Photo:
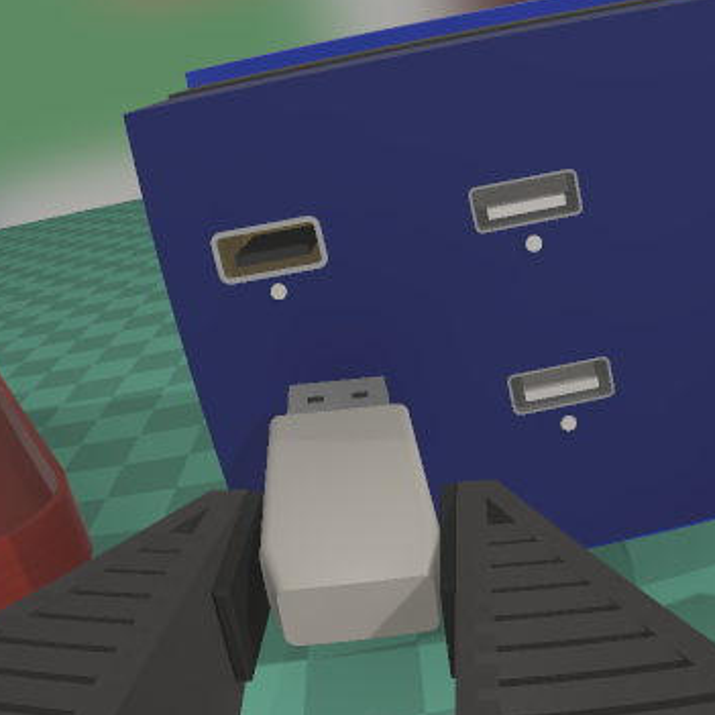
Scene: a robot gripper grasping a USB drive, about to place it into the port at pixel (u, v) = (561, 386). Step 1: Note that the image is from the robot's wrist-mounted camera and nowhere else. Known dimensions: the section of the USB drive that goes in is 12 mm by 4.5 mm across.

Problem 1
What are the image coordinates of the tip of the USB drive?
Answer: (338, 396)
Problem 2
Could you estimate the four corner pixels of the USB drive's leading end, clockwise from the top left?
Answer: (288, 384), (384, 375), (387, 407), (293, 417)
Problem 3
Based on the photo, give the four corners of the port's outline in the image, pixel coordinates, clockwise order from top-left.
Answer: (509, 378), (606, 358), (612, 393), (516, 413)
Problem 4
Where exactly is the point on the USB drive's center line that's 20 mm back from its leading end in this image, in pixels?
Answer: (344, 467)
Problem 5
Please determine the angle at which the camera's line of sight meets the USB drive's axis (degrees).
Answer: 22 degrees
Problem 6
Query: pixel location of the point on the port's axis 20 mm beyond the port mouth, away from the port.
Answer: (580, 457)
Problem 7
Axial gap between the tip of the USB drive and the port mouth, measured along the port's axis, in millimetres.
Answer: 2.5 mm
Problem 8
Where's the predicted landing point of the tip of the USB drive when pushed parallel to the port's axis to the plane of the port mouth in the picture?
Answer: (340, 388)
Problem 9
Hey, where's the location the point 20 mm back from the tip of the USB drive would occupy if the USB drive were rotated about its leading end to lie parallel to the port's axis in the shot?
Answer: (316, 471)
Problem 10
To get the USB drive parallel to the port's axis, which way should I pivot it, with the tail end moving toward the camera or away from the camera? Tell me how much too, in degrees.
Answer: away, 2 degrees
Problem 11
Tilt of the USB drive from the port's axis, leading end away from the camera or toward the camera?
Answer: away
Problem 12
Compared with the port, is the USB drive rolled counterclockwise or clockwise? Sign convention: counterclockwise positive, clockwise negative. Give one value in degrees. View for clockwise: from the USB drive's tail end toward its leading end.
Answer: -8
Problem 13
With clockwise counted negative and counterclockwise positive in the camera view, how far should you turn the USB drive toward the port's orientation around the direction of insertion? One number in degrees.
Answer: +8°
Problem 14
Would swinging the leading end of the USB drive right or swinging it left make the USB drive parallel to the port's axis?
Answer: right
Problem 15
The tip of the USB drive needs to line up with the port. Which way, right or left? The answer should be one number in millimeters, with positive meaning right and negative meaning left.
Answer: 28.1
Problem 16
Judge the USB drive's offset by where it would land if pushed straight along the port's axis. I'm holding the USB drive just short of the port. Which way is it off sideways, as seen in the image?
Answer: Left.
